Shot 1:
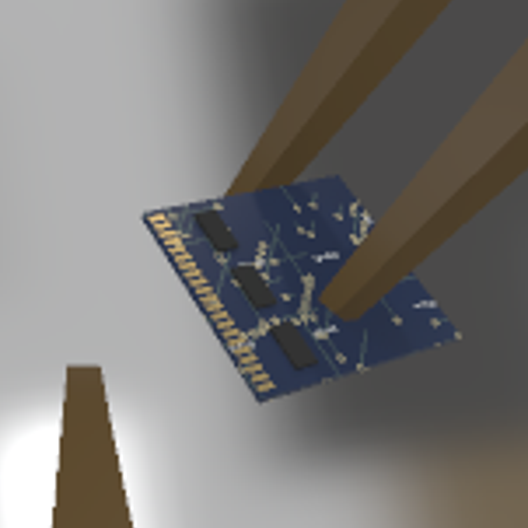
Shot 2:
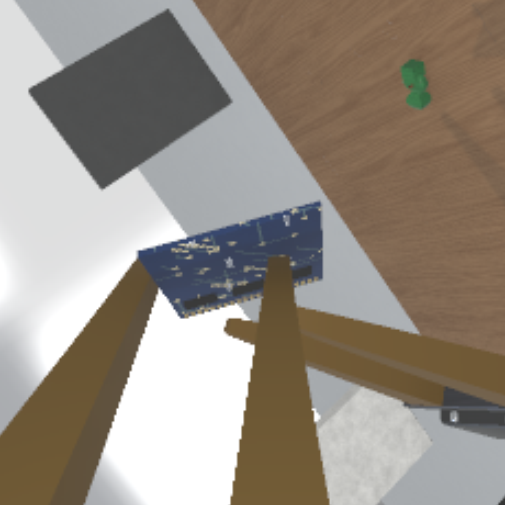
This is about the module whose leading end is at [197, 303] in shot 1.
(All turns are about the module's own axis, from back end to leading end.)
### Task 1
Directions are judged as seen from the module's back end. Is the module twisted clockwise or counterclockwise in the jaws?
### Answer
counterclockwise

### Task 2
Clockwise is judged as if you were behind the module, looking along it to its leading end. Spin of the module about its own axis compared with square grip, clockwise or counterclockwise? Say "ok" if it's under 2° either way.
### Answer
counterclockwise

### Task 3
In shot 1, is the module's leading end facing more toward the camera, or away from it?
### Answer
toward

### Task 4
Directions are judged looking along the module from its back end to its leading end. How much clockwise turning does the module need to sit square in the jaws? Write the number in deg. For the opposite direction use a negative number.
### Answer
+18

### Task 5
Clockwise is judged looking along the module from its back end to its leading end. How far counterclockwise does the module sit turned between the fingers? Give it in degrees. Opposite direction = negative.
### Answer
+18
